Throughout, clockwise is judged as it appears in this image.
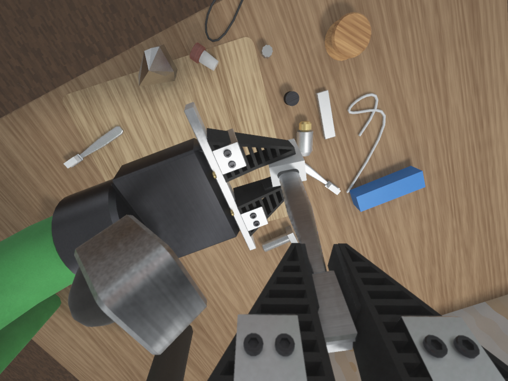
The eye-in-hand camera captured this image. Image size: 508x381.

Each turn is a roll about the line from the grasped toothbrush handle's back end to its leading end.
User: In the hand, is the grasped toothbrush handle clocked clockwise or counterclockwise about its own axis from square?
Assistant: Counterclockwise
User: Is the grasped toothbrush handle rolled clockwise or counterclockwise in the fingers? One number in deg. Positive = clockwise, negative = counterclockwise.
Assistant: -12
